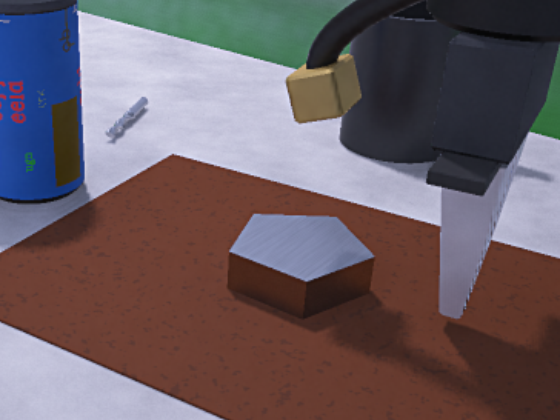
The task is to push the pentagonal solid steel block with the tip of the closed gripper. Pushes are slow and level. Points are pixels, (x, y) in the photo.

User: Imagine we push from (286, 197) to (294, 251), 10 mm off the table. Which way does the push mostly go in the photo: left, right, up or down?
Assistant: down

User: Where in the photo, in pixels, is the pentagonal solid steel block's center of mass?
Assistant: (297, 260)

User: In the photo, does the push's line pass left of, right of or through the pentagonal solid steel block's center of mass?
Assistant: Through it

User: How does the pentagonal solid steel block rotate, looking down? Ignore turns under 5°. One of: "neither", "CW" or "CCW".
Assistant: neither
